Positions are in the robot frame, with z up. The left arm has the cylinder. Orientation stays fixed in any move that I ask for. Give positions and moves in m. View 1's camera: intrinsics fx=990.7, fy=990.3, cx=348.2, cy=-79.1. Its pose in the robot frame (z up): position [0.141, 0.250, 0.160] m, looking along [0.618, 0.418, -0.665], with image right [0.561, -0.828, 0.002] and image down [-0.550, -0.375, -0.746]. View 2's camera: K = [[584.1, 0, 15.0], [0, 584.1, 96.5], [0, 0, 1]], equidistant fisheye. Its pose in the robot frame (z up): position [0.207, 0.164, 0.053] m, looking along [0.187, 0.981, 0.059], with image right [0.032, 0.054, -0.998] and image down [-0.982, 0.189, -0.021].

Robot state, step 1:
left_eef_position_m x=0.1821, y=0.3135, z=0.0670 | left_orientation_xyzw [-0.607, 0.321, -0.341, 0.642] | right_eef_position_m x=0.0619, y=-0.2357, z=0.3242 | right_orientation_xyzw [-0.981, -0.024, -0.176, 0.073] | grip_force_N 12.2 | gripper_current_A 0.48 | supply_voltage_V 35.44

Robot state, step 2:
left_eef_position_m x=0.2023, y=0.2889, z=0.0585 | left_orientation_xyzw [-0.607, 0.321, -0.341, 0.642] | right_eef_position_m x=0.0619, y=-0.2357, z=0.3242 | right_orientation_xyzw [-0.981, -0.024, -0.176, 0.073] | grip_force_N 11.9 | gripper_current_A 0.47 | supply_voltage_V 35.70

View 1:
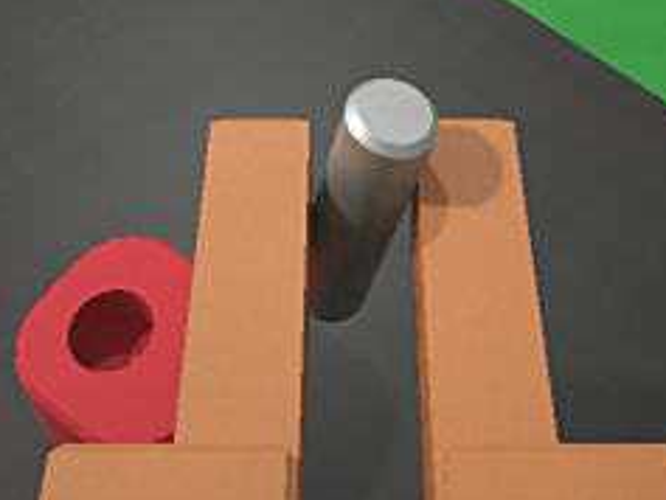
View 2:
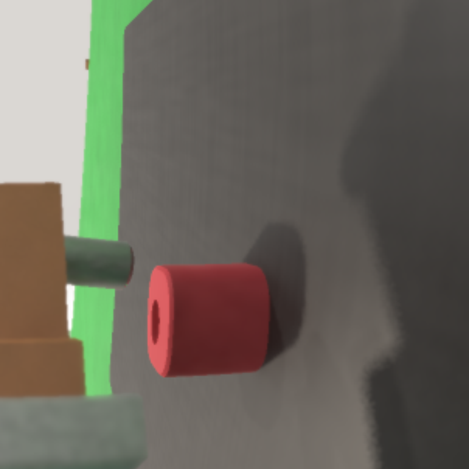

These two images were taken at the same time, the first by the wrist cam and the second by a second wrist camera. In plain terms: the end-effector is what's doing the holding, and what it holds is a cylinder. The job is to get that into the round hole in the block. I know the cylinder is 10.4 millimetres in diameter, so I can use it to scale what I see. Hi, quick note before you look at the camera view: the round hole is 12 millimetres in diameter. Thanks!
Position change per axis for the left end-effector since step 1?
x=0.0202, y=-0.0246, z=-0.0085
